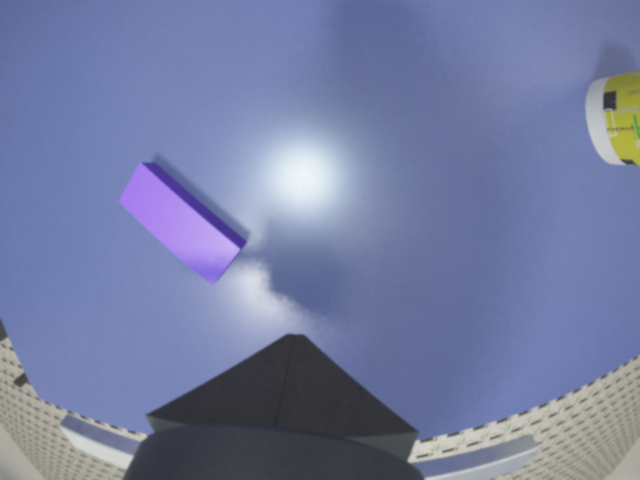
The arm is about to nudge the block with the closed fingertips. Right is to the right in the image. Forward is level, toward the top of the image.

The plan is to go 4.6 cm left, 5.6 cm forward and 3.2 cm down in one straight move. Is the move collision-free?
No.
